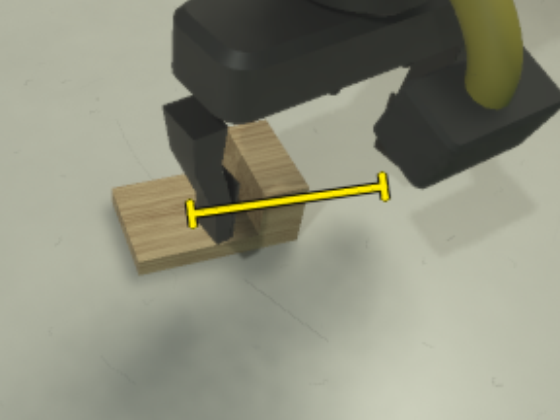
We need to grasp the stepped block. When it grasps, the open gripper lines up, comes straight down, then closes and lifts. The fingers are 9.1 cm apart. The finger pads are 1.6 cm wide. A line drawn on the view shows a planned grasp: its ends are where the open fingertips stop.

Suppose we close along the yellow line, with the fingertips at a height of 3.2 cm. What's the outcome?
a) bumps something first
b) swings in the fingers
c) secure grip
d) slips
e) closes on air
c
